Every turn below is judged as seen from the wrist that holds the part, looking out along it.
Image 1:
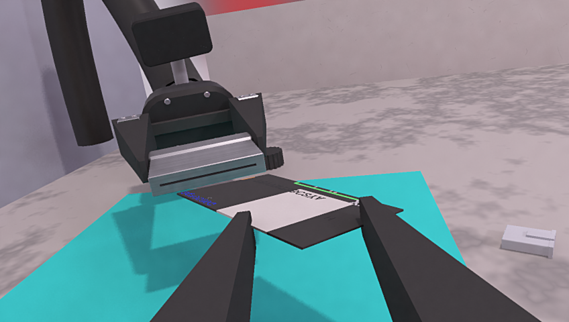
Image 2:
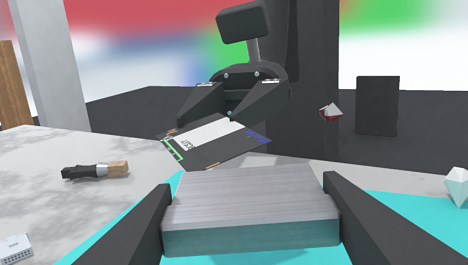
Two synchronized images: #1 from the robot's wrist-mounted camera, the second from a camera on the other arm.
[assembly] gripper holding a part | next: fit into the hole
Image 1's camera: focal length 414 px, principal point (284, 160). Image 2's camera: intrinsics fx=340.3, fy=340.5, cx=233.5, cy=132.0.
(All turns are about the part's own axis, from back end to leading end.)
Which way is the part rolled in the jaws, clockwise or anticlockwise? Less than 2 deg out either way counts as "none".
clockwise

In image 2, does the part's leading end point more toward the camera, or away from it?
toward
